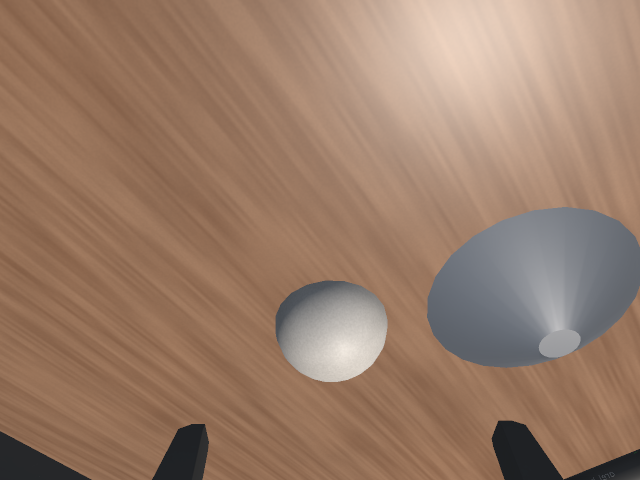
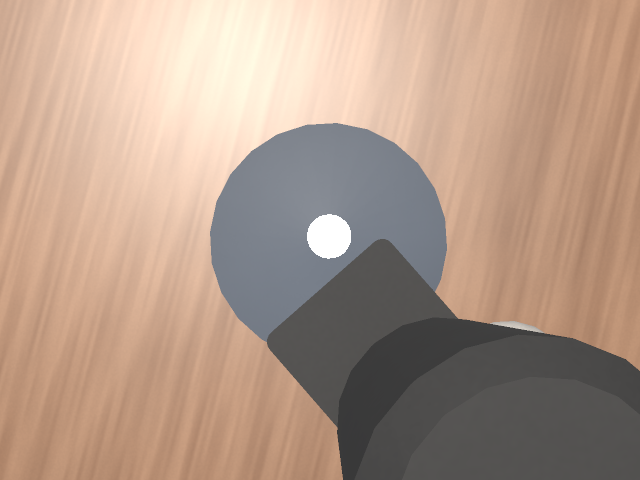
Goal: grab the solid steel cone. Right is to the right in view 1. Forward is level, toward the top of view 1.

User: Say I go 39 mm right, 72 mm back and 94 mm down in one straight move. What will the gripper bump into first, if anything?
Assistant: The dome
